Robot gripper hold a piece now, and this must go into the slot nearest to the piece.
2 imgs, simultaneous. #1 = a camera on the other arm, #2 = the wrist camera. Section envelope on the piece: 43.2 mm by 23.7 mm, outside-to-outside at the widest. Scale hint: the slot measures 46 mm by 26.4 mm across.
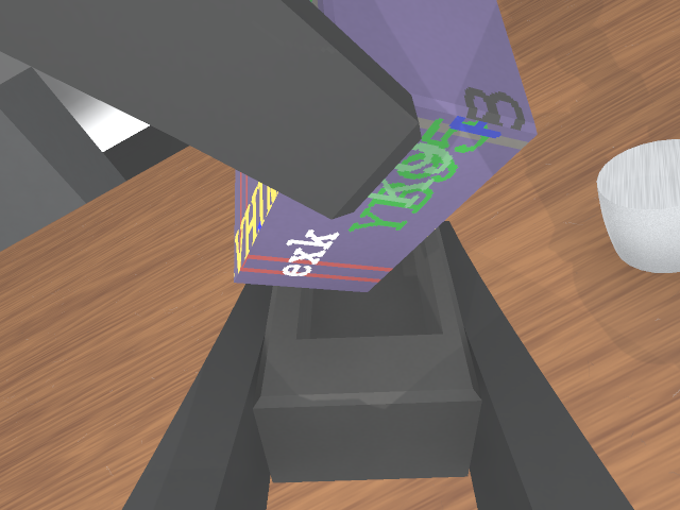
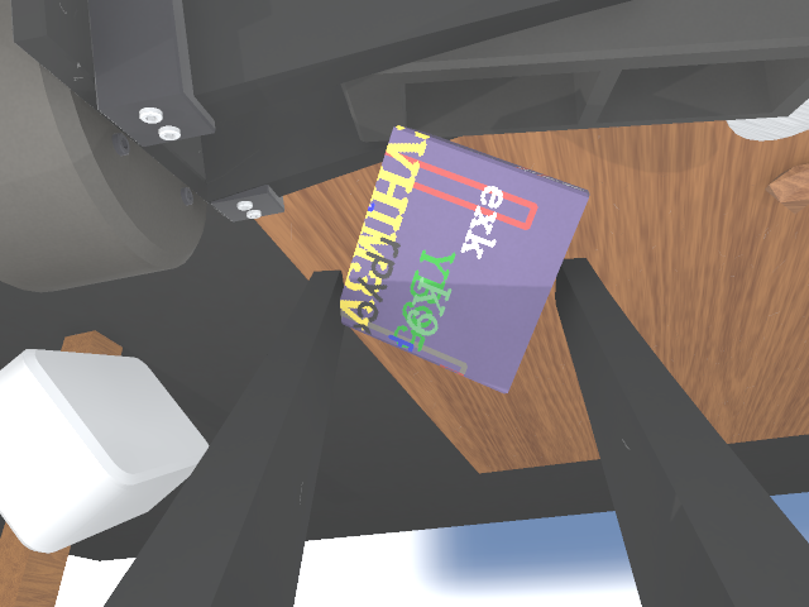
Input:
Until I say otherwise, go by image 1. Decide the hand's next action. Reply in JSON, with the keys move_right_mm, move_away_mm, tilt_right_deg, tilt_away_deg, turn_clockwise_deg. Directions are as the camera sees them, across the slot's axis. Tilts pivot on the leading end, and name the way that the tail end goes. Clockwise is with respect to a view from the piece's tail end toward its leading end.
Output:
{"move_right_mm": 12.6, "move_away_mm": 0.4, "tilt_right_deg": -23, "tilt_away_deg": 26, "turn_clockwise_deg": 9}
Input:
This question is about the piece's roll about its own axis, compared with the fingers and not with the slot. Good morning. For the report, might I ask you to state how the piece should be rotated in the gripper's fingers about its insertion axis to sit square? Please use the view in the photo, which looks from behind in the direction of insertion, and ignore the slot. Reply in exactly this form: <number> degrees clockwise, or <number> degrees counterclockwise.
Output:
14.4 degrees clockwise
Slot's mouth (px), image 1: (365,257)
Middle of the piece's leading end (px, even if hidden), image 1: (297,184)
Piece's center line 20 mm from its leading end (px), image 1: (334,114)
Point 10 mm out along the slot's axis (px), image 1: (364,218)
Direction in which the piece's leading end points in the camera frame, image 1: [-0.38, 0.43, 0.81]
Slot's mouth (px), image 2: (494,105)
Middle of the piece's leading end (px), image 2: (498,159)
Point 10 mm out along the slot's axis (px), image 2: (497,143)
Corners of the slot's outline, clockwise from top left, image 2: (398,84), (600,71), (577,124), (406,134)
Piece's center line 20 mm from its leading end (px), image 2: (467,242)
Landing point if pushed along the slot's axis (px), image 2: (492,79)
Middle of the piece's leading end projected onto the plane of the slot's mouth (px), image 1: (307,262)
